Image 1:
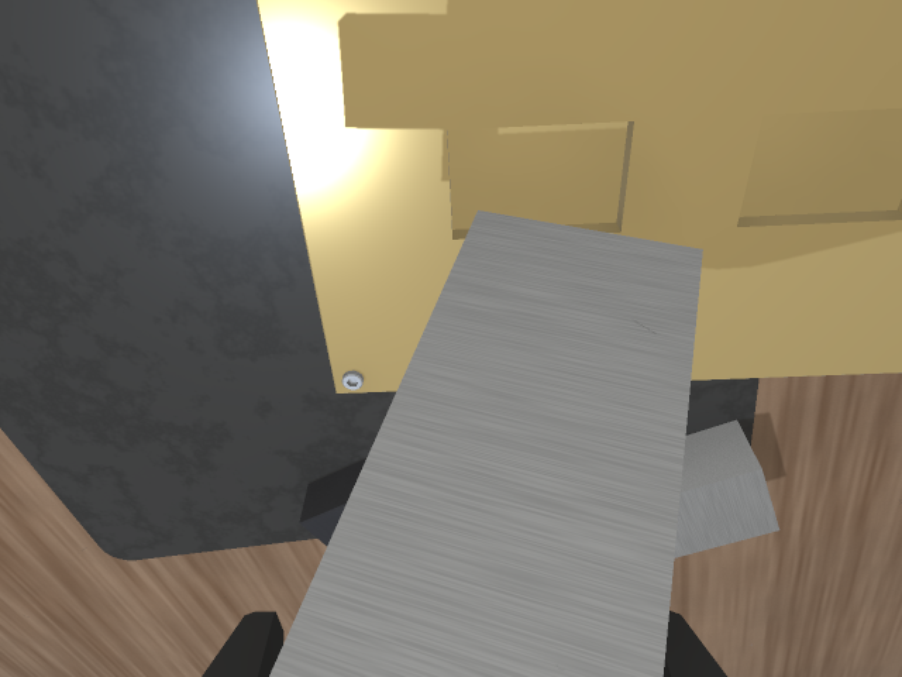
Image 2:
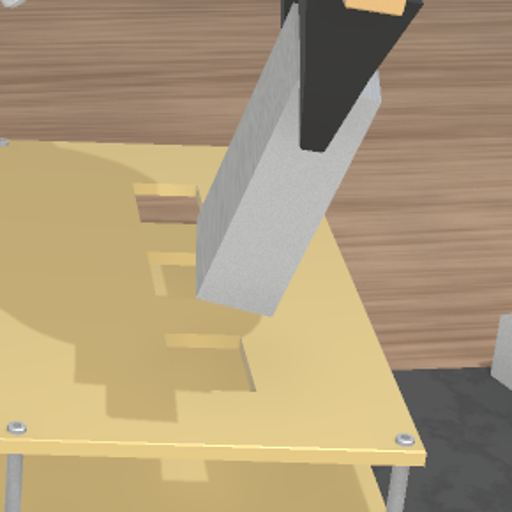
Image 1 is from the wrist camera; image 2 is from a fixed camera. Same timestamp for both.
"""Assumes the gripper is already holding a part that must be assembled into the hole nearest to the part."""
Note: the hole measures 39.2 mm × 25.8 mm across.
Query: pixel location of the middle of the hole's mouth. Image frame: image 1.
(538, 183)

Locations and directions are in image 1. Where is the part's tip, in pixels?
(577, 281)

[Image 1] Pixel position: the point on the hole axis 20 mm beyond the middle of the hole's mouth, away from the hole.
(549, 224)

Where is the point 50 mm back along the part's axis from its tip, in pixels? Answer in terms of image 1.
(512, 526)

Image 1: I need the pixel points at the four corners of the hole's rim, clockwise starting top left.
(446, 130), (634, 121), (621, 232), (452, 239)

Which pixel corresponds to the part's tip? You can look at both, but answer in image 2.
(233, 266)

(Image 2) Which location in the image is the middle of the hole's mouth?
(208, 361)

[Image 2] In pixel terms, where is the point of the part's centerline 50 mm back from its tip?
(288, 151)

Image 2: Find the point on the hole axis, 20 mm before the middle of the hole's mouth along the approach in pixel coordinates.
(214, 306)

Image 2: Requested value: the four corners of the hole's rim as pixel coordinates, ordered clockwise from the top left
(163, 333), (240, 335), (256, 391), (175, 389)

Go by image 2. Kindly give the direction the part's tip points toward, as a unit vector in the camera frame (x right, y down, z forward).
[-0.23, 0.70, 0.67]

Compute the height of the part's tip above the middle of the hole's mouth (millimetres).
33 mm

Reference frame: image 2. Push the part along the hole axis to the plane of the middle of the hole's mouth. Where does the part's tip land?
(224, 356)

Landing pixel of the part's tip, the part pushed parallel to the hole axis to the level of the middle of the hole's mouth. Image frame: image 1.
(554, 205)

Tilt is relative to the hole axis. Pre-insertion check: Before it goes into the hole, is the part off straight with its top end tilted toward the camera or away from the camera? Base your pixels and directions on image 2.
Its top end is tilted 16° toward the camera.

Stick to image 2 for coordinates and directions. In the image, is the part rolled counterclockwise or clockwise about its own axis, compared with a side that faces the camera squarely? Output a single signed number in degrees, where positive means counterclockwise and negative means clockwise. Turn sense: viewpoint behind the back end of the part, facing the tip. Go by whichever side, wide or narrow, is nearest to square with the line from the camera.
17

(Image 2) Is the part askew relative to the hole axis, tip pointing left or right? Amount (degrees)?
left, 15 degrees

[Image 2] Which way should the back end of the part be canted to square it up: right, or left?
It should be canted left.

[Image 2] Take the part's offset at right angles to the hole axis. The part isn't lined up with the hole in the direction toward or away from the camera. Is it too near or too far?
Too far

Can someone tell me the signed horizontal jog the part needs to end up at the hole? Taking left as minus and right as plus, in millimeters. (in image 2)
-5 mm

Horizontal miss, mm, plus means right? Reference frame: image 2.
5 mm

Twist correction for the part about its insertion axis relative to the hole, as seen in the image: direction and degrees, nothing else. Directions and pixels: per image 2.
counterclockwise 3°

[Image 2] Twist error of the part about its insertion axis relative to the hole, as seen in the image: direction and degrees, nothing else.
clockwise 3°

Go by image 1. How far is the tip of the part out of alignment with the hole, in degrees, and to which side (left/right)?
21 degrees, right

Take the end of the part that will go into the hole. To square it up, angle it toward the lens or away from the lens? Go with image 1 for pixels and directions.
Away from the lens

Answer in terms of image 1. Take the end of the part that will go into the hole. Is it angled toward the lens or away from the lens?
Toward the lens

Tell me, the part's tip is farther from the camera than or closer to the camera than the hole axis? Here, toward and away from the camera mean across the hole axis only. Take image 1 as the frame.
farther

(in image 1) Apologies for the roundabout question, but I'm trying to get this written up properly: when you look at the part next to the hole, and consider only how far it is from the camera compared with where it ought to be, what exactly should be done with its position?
Move it closer to the camera
